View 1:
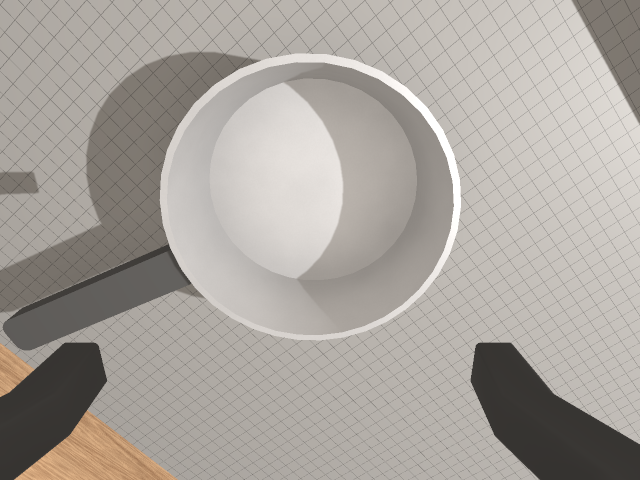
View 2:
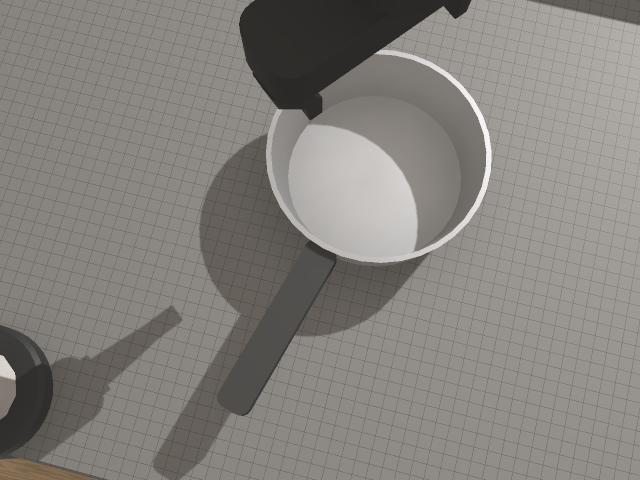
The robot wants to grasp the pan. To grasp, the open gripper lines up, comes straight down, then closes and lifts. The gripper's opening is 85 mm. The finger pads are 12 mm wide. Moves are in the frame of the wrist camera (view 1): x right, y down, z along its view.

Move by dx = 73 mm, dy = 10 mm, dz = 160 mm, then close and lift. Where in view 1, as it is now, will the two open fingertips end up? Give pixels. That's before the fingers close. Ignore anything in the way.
(358, 305) and (503, 305)

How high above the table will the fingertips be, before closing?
33 mm

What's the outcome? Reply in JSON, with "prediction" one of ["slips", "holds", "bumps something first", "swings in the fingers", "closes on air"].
{"prediction": "bumps something first"}

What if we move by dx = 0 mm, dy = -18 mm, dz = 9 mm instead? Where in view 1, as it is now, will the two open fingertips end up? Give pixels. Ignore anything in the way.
(121, 280) and (459, 279)

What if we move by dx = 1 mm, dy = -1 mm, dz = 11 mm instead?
(130, 345) and (463, 345)
